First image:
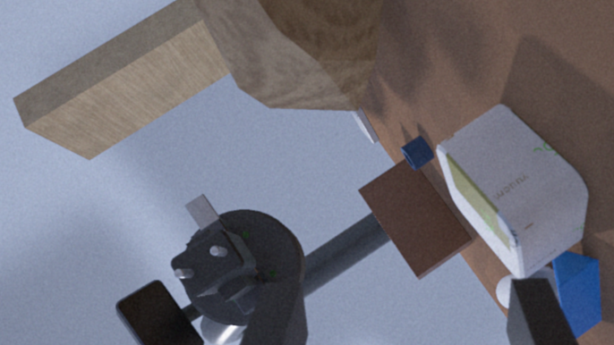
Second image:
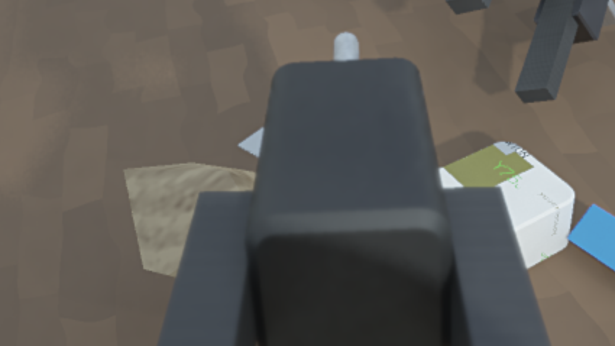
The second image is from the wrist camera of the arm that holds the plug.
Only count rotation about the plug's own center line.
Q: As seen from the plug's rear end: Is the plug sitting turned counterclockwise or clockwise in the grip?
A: Counterclockwise
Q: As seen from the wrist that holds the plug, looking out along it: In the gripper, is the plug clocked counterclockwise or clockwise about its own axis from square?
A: Counterclockwise
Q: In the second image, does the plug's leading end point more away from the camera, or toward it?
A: Away
